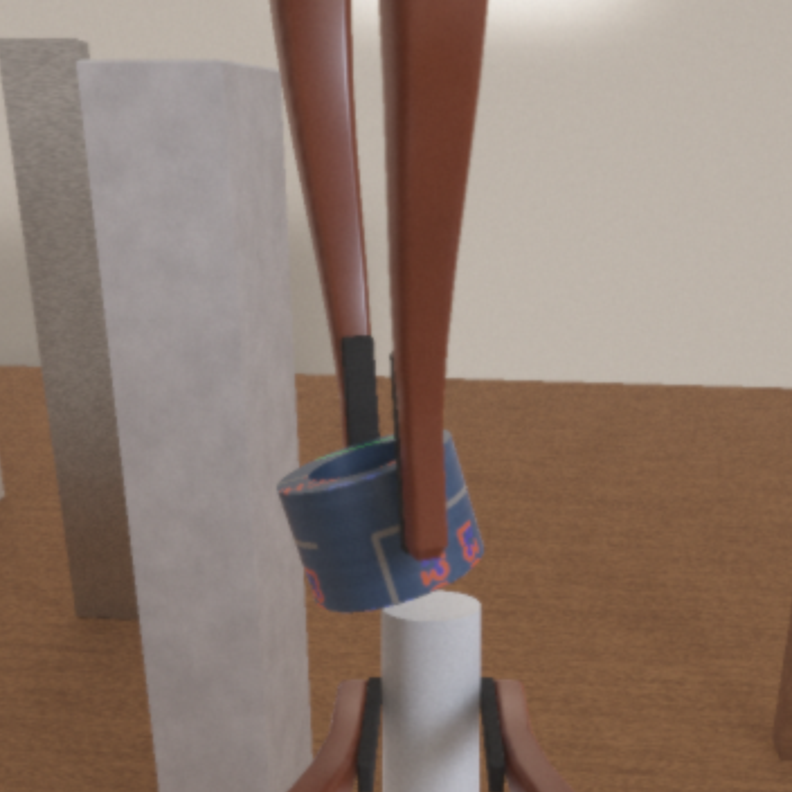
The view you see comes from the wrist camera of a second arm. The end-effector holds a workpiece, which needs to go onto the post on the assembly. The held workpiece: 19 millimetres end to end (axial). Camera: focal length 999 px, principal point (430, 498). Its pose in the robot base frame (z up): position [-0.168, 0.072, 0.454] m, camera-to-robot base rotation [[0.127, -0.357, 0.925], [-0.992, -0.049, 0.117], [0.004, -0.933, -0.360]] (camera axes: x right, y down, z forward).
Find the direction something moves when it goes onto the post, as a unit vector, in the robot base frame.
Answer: [-0.16, -0.02, -0.99]
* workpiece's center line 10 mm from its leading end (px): (380, 513)
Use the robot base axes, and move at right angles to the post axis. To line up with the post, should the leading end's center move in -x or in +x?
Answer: +x
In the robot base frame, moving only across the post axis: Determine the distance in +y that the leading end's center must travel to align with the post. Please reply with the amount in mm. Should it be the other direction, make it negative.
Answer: -4
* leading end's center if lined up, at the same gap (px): (430, 560)
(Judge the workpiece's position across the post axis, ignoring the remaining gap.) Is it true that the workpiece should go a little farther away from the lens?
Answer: Yes
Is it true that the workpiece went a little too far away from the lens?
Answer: No
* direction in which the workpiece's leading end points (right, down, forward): [0.28, 0.92, 0.26]
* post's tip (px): (430, 605)
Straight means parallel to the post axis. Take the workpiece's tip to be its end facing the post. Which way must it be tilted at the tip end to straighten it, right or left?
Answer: left
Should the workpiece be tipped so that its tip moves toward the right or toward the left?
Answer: Its tip should move toward the left.
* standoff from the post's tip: 8 mm
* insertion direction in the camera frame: [0.00, 0.98, 0.20]
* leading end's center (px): (399, 573)
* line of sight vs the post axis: 72 degrees
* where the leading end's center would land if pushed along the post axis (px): (400, 620)
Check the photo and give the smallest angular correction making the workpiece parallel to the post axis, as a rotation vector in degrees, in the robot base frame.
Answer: [16, 6, -3]
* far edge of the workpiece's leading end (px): (399, 546)
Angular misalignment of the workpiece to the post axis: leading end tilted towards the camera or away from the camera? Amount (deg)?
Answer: 3 degrees away
